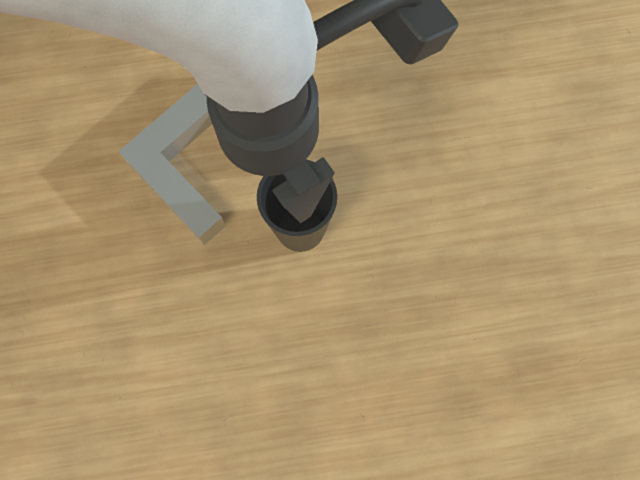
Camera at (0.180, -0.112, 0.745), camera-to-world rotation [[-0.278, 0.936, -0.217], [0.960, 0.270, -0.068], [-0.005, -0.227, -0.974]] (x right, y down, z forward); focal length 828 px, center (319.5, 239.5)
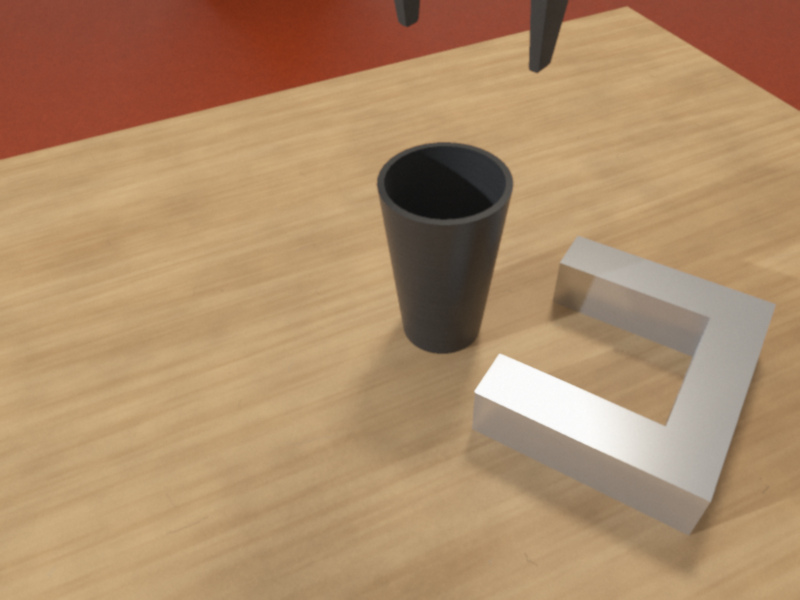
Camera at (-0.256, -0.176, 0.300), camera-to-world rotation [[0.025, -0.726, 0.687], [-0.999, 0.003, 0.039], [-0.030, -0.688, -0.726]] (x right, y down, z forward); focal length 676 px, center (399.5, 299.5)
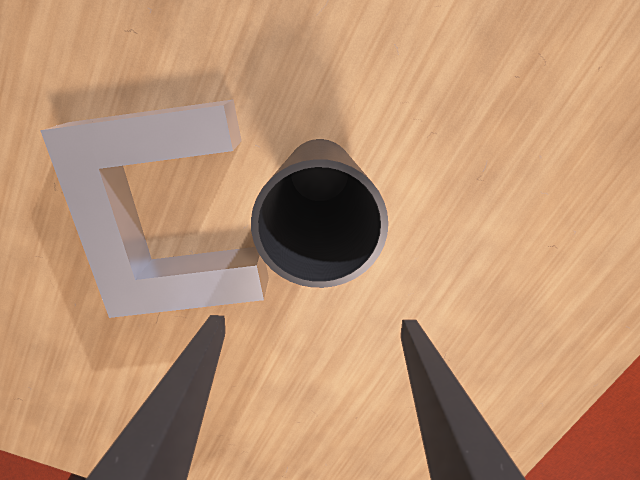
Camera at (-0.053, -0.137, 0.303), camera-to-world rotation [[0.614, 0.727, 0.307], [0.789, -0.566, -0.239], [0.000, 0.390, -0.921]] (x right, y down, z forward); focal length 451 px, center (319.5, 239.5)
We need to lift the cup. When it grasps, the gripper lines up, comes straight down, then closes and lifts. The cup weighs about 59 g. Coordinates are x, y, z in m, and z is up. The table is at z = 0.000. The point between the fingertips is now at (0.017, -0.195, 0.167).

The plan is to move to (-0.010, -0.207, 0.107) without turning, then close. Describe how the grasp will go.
The fingers miss it, and close on air.

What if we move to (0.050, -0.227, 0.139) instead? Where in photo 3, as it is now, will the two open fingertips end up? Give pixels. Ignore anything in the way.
(233, 374) and (372, 377)

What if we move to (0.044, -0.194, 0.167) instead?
(275, 369) and (443, 373)

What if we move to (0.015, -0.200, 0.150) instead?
(218, 302) and (378, 306)

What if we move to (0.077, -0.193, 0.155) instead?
(329, 401) and (478, 404)
